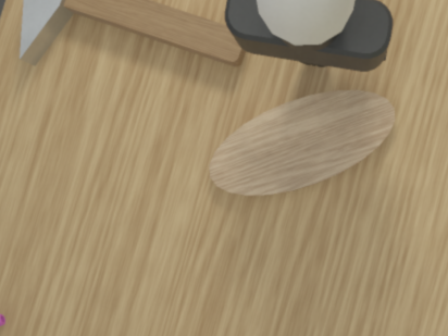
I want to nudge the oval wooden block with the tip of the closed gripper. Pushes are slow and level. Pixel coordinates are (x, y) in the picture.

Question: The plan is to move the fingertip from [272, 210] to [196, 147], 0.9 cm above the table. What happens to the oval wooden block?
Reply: It slides, and turns clockwise by about 20° (seen from above).
